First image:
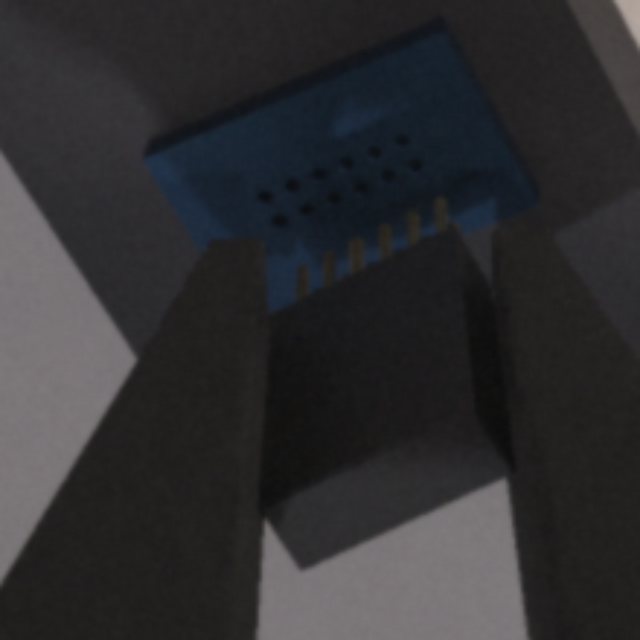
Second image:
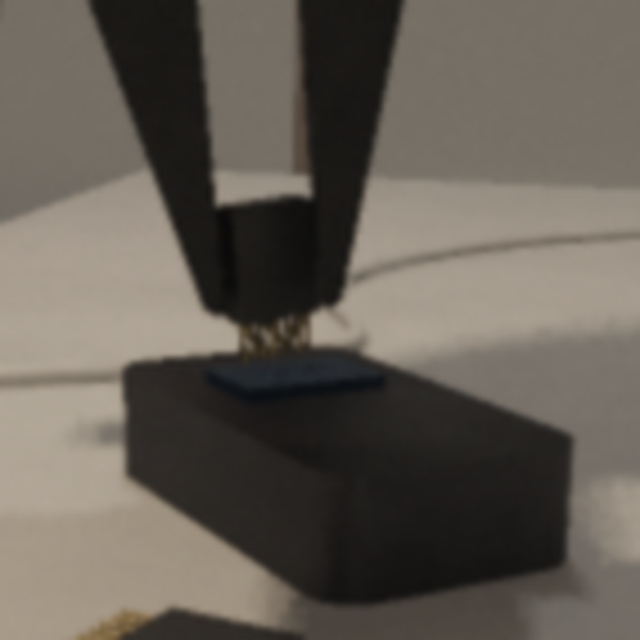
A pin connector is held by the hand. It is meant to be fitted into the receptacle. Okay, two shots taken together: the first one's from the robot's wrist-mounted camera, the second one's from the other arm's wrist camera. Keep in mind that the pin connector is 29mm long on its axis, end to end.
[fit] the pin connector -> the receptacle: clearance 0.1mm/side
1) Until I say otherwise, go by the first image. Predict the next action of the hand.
Swing the pin connector's back end 5° to the left and 4° further from the camera, pivoting on its leading end. Shift the pin connector 4 mm to the left and 4 mm nearer to the camera. Then slide it straight in.
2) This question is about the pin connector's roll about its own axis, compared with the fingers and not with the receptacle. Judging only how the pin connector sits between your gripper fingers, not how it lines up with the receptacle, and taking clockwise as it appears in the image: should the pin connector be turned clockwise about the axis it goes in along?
Yes
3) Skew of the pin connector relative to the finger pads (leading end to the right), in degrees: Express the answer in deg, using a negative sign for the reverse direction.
0
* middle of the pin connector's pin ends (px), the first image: (378, 247)
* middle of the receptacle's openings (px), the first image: (339, 182)
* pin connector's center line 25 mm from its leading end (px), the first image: (385, 456)
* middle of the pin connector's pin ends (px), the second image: (276, 353)
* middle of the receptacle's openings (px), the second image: (294, 371)
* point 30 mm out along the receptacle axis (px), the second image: (297, 206)
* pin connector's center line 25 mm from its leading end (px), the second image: (266, 219)
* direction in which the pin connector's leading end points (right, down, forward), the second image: [0.05, 0.94, 0.34]
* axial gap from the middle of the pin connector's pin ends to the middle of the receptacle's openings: 2 mm
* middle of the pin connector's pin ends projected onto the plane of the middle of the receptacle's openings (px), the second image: (276, 365)
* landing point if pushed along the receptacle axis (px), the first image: (380, 231)
